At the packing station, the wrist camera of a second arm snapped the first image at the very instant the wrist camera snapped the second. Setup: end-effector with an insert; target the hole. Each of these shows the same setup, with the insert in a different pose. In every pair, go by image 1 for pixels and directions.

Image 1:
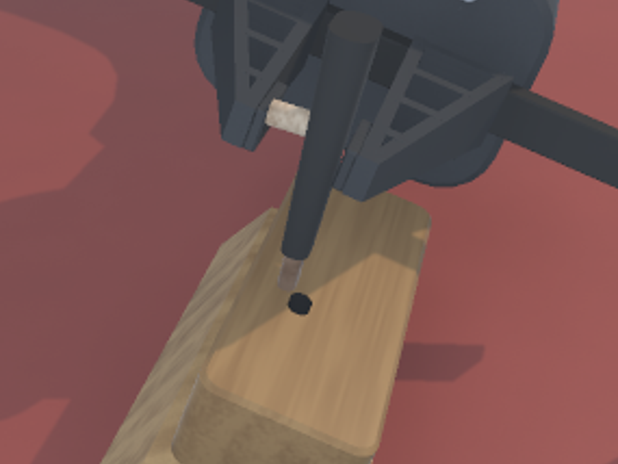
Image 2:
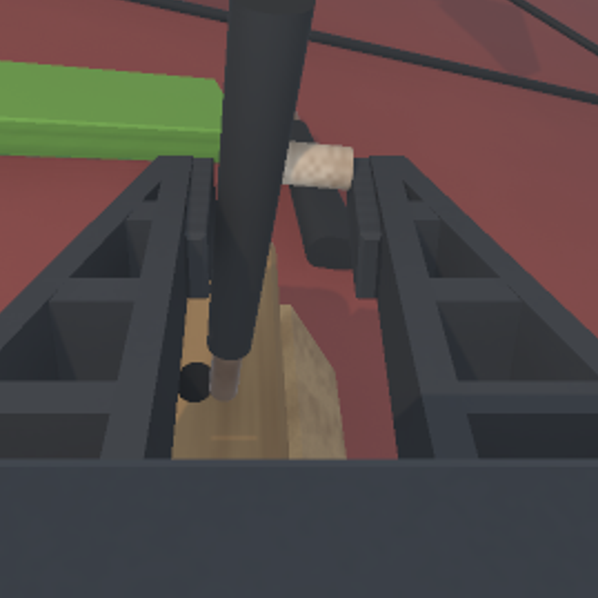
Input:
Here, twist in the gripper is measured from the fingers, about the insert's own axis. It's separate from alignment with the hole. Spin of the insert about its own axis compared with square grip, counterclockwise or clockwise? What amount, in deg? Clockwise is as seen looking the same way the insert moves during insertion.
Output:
0°

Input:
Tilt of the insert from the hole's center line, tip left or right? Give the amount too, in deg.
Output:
Right, 6°
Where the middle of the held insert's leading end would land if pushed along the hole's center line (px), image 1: (284, 289)

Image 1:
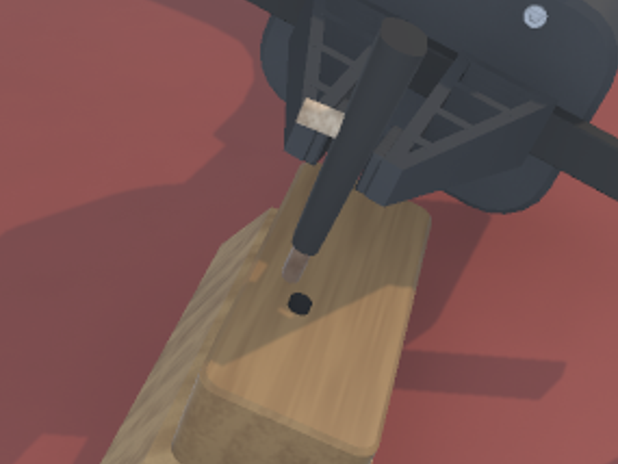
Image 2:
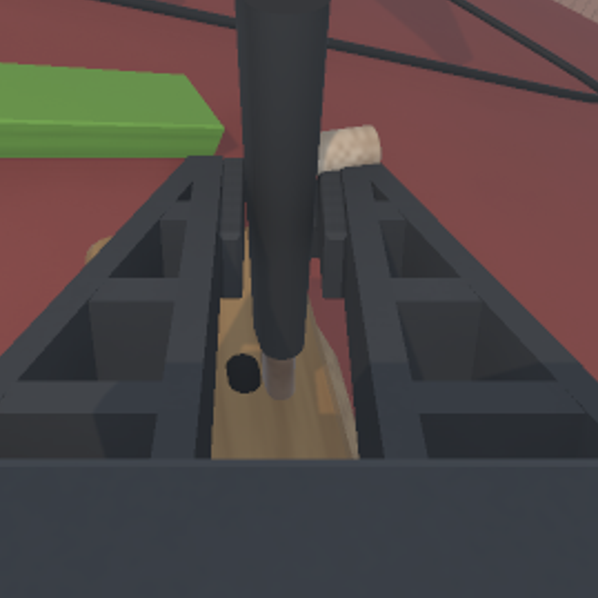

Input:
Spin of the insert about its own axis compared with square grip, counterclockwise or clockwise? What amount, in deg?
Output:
Counterclockwise, 14°

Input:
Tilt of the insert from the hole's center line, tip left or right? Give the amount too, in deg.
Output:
Left, 2°

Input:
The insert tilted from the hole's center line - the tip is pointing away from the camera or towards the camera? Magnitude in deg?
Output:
Away, 1°
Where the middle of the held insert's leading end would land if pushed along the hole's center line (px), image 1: (286, 283)

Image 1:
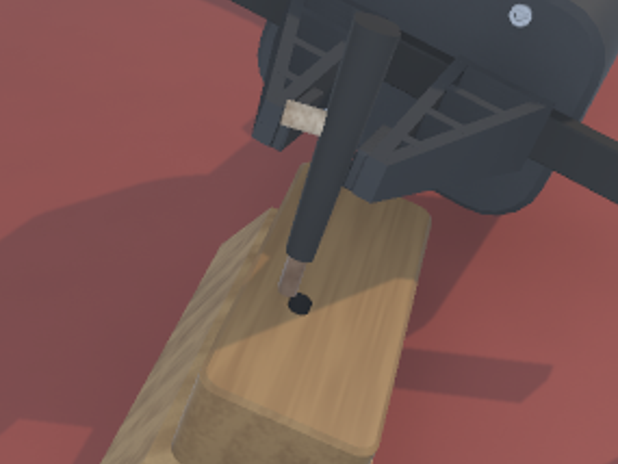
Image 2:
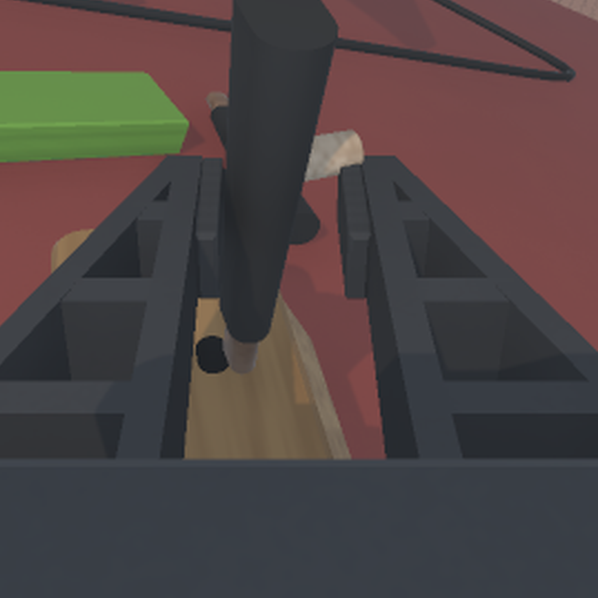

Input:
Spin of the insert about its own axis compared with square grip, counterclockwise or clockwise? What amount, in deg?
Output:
Counterclockwise, 20°

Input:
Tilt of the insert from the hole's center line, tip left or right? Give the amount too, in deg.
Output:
Right, 4°

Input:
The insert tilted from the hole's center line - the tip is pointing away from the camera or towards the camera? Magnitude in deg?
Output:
Towards, 10°
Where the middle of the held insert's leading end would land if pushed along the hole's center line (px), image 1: (286, 292)

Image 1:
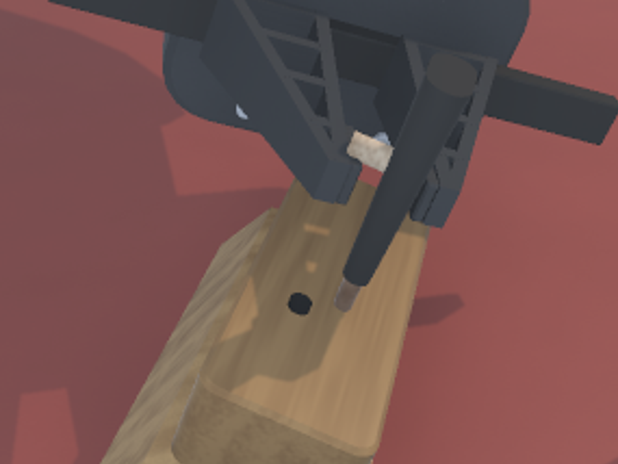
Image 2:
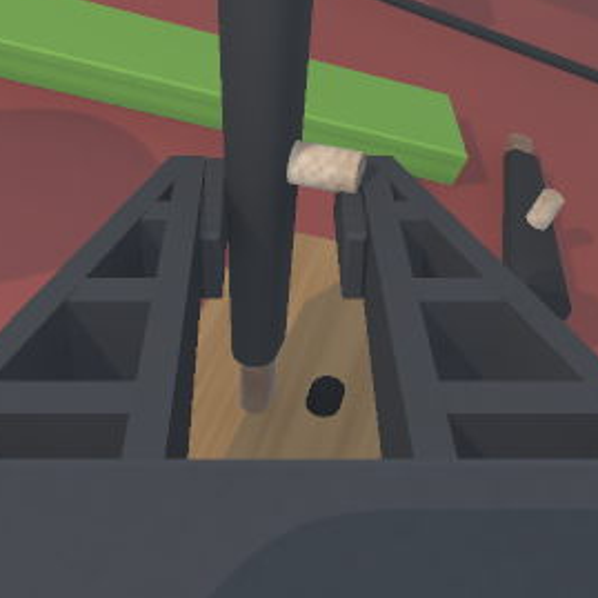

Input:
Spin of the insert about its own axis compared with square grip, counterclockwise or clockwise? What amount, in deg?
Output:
Clockwise, 19°

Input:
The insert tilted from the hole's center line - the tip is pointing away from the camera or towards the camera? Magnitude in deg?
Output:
Away, 5°
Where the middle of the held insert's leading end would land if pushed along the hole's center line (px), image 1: (340, 307)
